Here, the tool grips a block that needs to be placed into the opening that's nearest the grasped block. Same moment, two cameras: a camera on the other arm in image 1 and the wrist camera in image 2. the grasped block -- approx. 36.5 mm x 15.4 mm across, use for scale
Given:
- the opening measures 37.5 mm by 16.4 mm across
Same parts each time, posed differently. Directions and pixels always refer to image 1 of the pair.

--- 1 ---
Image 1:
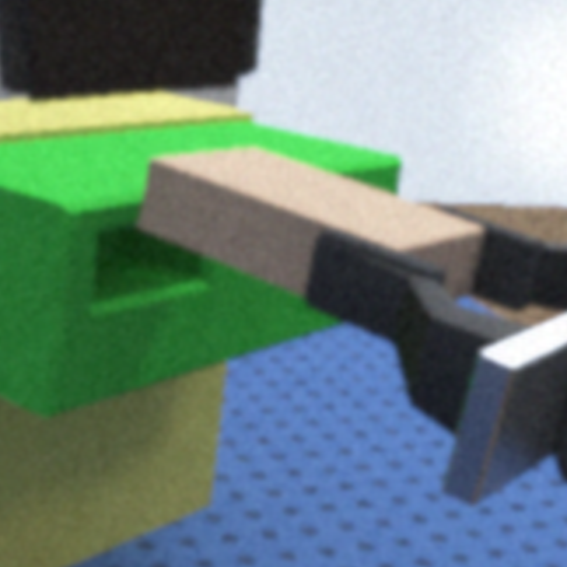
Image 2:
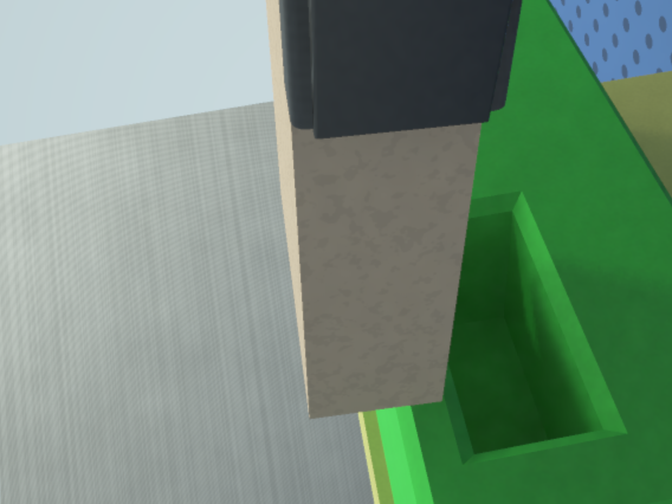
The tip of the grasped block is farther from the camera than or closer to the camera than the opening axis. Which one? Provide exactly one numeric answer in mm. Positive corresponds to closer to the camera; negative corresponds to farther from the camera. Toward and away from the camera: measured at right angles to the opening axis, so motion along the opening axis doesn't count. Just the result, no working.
4.1
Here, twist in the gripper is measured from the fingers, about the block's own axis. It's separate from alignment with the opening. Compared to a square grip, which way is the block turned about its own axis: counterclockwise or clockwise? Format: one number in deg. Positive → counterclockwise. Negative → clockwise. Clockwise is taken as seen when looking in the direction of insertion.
0.0
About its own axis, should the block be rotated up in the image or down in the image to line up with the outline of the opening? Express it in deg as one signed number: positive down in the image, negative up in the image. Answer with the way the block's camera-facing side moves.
0.5
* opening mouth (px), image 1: (157, 259)
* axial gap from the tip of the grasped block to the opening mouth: 8.3 mm

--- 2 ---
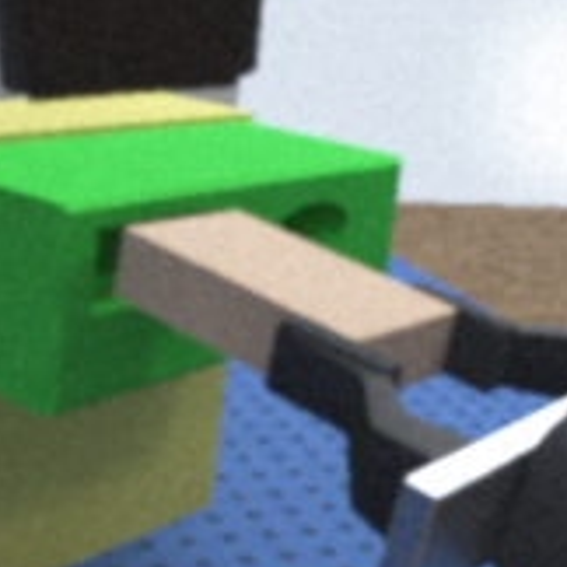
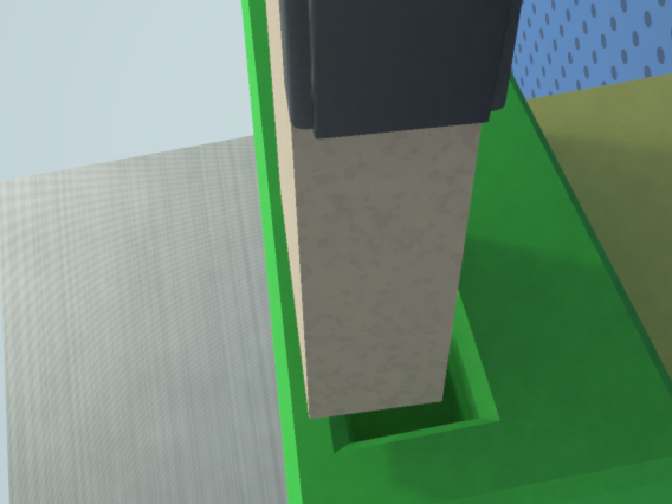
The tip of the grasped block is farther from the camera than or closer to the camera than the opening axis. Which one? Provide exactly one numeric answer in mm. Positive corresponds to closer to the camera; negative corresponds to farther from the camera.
3.5
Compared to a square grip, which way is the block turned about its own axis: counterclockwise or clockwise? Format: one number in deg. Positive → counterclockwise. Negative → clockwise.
0.0
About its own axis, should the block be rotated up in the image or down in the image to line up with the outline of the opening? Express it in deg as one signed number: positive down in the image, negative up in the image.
0.0
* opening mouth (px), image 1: (157, 259)
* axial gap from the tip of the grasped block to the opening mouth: 7.3 mm
